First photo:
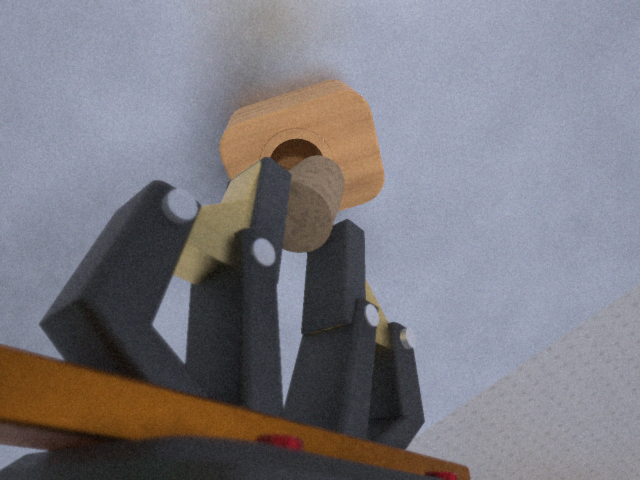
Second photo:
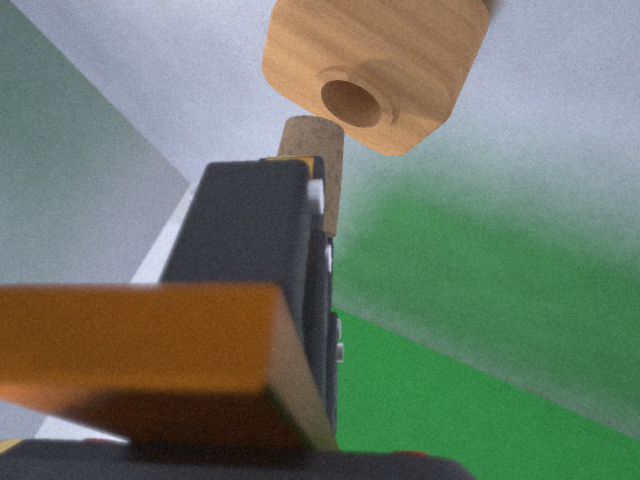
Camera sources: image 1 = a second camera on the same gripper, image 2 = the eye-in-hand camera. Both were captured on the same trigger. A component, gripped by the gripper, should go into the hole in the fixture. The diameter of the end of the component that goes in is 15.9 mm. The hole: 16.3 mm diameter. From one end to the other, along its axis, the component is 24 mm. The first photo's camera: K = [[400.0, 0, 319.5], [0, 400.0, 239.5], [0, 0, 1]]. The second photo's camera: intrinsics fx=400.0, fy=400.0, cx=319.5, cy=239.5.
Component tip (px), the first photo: (319, 180)
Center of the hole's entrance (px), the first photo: (296, 166)
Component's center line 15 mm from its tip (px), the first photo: (304, 202)
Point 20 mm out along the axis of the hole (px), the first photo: (301, 191)
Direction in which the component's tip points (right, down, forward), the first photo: [0.23, -0.47, 0.85]
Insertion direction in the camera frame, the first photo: [-0.11, -0.47, 0.88]
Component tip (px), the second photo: (314, 128)
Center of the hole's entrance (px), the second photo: (350, 105)
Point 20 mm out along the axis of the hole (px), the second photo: (315, 172)
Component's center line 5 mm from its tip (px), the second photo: (311, 149)
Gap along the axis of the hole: 11.4 mm
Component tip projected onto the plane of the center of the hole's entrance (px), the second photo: (335, 90)
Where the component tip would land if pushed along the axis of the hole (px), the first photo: (315, 167)

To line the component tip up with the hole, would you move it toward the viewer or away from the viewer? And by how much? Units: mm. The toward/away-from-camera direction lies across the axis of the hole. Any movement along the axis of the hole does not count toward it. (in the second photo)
2.1 mm away

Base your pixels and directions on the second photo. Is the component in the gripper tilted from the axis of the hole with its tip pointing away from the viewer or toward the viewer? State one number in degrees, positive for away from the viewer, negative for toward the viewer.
-5.6

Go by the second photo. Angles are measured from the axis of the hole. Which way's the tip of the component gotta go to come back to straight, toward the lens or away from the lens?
Away

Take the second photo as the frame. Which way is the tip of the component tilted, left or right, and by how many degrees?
Left, 18.3 degrees

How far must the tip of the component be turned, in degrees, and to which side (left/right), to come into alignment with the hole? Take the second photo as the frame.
18.3 degrees, right

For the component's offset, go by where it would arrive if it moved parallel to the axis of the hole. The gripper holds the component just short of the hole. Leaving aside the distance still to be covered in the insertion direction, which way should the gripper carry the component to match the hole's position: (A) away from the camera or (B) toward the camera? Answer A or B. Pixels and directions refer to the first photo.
B
